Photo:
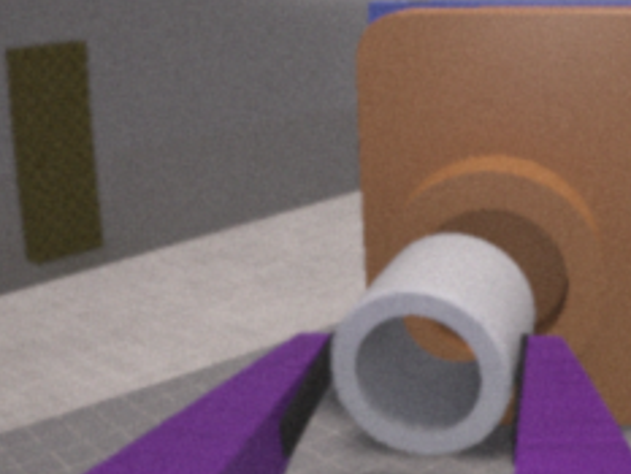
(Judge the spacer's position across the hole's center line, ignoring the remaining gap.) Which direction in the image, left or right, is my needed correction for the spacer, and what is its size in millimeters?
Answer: Right, 4.8 mm
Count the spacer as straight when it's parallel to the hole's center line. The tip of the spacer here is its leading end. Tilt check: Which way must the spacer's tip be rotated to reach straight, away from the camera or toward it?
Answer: The tip must be rotated 2° away from the camera.
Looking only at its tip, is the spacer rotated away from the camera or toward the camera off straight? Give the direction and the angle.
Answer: Toward the camera, 2°
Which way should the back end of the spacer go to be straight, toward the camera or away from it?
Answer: Toward the camera, by 2°.
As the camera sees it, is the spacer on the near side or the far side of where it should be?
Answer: the far side
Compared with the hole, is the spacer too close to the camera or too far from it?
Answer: Too far
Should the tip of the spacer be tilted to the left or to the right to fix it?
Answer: The tip should be tilted to the left.
